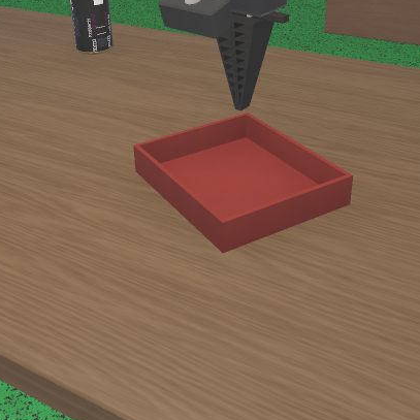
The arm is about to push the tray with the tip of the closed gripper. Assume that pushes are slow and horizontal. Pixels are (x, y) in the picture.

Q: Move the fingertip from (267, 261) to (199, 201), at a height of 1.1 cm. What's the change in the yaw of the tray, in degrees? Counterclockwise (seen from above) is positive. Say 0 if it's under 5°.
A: -22
